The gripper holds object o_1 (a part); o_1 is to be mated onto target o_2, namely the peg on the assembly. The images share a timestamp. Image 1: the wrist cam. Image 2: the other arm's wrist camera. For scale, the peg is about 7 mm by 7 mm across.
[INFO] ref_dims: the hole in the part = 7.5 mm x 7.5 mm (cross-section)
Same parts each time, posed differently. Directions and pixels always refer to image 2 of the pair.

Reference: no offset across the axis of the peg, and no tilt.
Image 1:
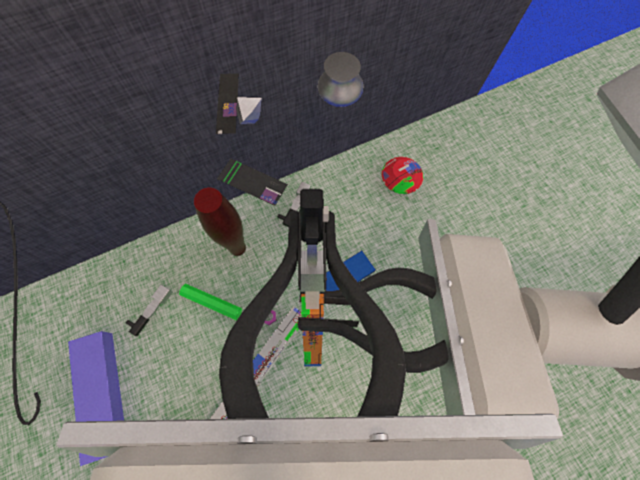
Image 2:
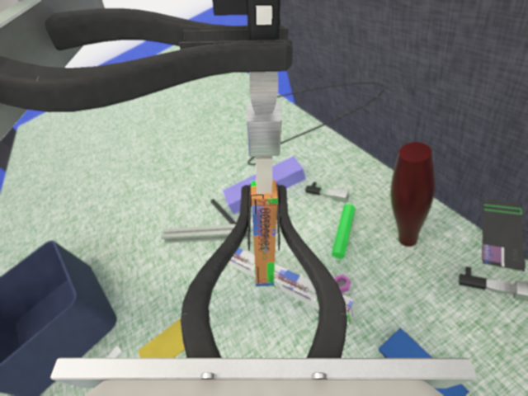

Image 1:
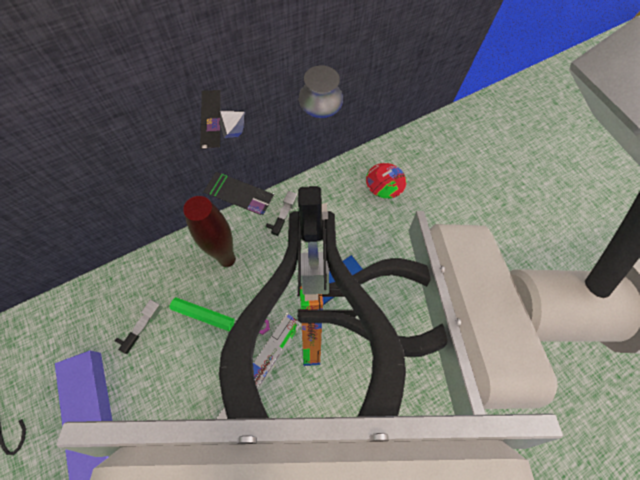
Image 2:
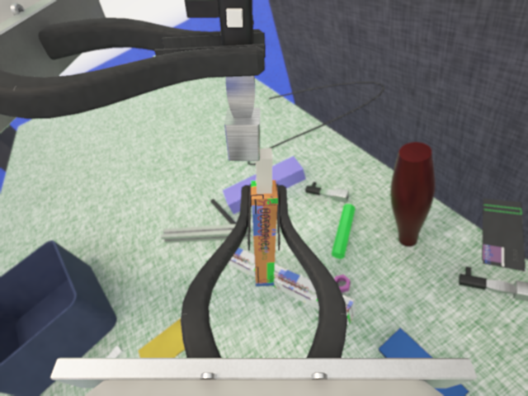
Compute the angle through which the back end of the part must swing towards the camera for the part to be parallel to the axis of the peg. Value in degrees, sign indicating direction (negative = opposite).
3
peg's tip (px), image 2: (263, 153)
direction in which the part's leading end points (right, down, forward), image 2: [0.01, 0.71, 0.71]

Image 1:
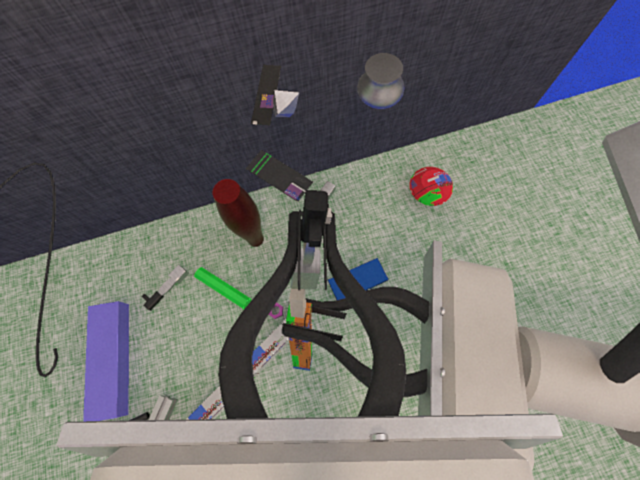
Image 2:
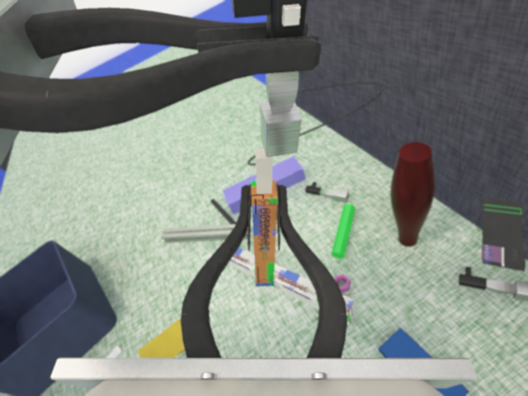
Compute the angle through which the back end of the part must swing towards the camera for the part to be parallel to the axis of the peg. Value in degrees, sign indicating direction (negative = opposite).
-6
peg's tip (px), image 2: (263, 153)
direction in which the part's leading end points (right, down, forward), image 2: [0.00, 0.59, 0.80]

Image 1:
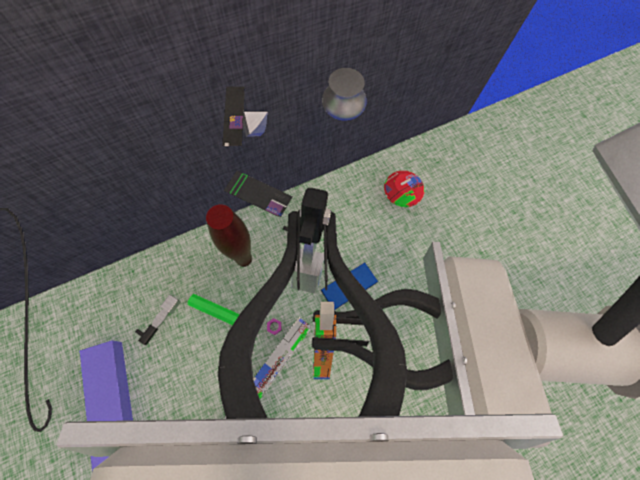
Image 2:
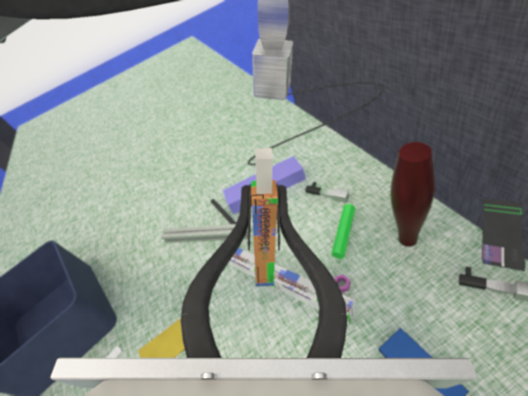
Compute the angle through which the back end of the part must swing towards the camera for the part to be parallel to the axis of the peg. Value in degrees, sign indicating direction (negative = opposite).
-3
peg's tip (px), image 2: (263, 153)
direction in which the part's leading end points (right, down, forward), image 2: [0.00, 0.63, 0.77]
